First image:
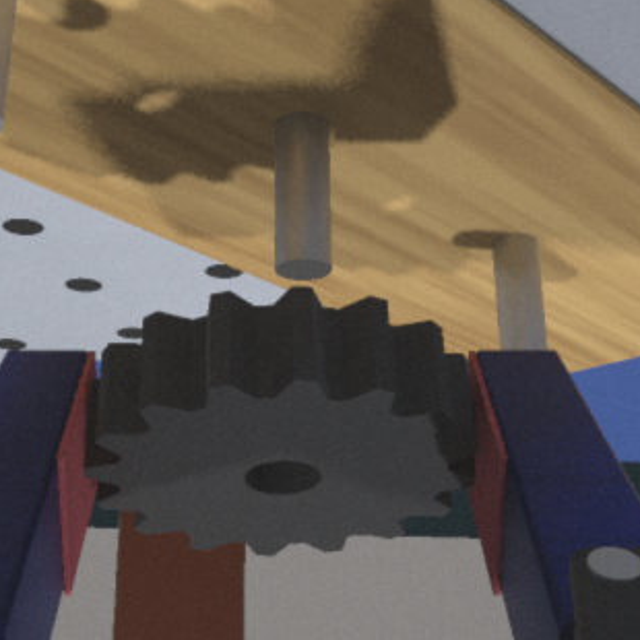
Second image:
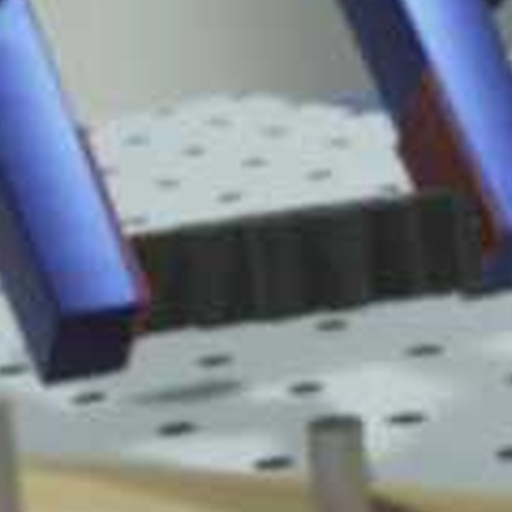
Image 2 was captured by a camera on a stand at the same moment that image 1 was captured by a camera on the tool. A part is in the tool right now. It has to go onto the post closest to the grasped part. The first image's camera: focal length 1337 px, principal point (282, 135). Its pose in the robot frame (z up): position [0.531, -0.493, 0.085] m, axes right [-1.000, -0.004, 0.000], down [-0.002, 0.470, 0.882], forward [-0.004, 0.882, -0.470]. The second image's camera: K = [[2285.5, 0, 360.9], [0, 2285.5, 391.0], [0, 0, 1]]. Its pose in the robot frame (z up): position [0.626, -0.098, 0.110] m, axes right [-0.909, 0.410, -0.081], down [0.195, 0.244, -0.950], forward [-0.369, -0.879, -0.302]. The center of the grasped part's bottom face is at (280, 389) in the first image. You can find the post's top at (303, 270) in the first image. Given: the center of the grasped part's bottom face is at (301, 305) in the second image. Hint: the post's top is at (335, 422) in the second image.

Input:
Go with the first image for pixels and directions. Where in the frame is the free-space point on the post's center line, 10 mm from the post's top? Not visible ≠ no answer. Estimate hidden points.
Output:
(303, 348)
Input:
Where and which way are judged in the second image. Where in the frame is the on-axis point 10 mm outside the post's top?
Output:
(327, 343)
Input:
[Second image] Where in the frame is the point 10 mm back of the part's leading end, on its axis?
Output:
(289, 221)
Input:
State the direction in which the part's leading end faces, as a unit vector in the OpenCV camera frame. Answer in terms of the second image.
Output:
[0.14, 0.98, 0.11]
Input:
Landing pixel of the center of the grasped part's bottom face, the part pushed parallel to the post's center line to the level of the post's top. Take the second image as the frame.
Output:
(312, 426)
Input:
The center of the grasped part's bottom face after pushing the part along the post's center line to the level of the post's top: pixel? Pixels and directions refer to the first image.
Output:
(280, 268)
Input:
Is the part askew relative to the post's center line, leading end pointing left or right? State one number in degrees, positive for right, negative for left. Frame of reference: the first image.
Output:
-1
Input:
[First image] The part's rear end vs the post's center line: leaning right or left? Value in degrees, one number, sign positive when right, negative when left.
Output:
1
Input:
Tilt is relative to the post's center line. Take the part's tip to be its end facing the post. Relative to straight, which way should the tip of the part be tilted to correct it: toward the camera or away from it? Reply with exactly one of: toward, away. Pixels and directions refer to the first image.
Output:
toward
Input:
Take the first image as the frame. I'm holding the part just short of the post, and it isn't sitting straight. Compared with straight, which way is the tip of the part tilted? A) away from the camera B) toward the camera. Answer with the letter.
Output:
A
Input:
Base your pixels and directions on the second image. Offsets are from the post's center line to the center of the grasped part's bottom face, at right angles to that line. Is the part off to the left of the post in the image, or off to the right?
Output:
It's off to the left.
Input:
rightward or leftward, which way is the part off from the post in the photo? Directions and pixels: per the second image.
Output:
leftward
